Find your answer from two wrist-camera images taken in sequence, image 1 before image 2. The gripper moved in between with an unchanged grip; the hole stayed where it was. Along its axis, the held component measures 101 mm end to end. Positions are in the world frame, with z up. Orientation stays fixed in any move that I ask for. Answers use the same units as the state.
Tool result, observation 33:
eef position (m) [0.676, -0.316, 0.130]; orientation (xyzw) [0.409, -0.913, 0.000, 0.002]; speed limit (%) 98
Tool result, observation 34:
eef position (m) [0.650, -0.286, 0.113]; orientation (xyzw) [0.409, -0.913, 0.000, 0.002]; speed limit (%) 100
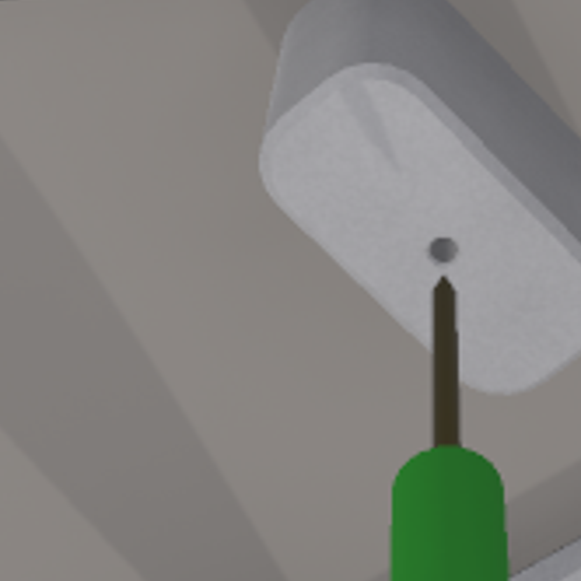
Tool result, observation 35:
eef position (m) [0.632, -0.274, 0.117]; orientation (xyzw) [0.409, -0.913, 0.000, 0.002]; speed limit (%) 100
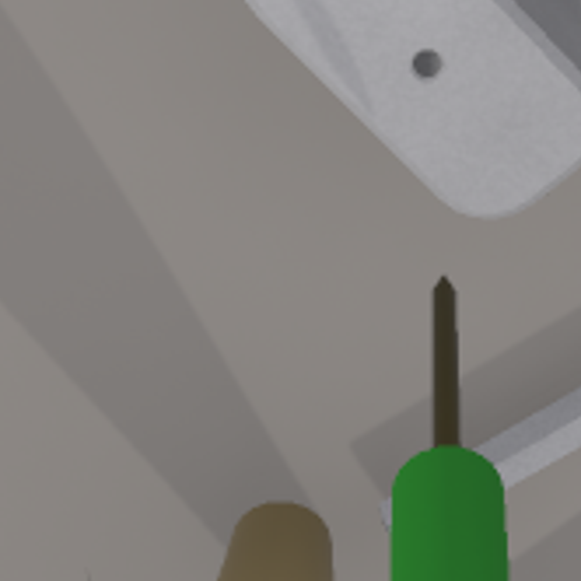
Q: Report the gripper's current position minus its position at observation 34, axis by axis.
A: [-0.018, 0.012, 0.004]
